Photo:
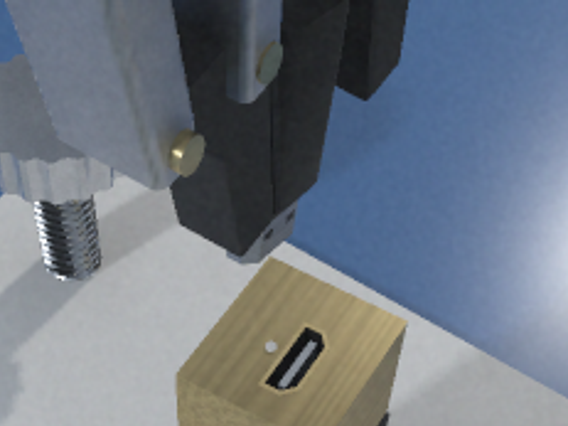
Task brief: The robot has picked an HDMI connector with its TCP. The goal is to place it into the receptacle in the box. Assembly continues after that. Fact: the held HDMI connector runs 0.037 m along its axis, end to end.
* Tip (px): [263, 243]
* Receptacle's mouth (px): [298, 360]
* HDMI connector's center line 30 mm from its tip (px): [291, 52]
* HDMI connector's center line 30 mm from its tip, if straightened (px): [272, 70]
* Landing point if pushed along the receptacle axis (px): [258, 336]

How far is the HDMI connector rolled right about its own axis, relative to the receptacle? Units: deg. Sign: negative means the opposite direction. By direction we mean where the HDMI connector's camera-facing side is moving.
-3

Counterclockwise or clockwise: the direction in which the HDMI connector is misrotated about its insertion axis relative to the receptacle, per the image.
clockwise

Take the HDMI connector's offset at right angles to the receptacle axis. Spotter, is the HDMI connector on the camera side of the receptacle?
No

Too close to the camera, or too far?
Too far.

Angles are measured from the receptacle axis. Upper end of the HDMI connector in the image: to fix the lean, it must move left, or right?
left

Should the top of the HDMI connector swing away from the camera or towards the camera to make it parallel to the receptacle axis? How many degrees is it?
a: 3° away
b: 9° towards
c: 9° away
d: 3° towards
b

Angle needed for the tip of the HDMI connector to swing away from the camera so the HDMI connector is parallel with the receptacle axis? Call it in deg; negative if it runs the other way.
9
